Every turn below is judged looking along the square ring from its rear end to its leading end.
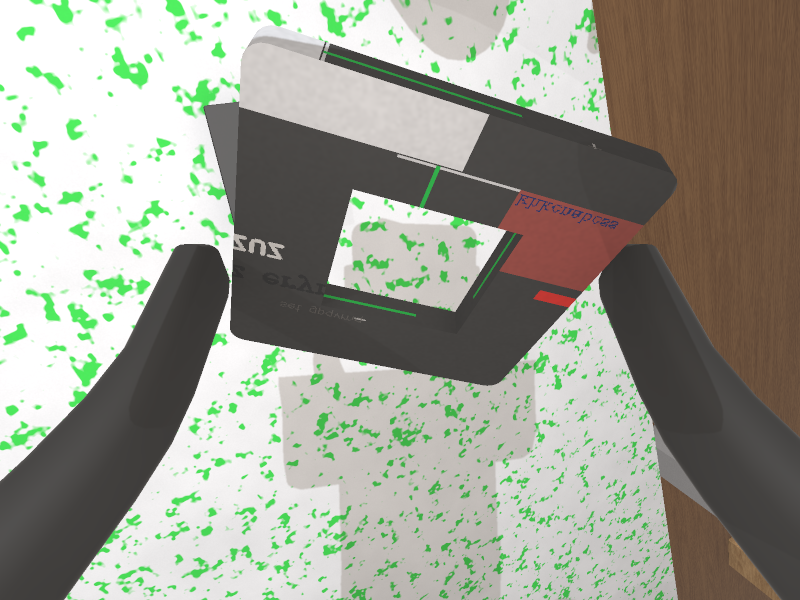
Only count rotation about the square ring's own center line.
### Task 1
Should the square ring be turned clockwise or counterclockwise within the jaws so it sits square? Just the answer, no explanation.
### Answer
counterclockwise
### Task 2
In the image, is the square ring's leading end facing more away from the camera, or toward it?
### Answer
away
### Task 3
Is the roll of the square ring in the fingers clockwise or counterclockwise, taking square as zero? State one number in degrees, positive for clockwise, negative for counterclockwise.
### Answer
+17
